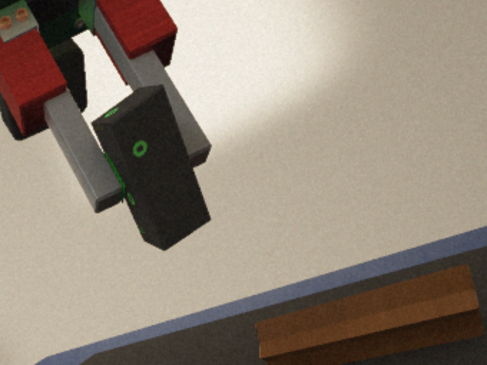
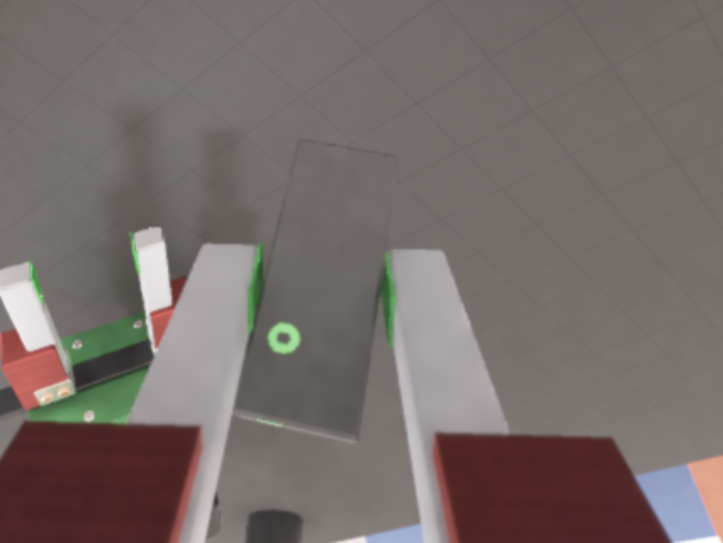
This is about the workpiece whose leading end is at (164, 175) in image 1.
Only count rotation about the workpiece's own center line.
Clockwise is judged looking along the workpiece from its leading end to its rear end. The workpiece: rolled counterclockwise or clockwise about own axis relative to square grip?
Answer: counterclockwise

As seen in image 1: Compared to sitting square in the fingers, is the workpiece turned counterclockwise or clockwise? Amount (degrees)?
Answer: counterclockwise, 10°

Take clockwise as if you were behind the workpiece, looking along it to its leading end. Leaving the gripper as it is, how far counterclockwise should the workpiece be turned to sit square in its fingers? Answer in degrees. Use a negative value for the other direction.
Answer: 10
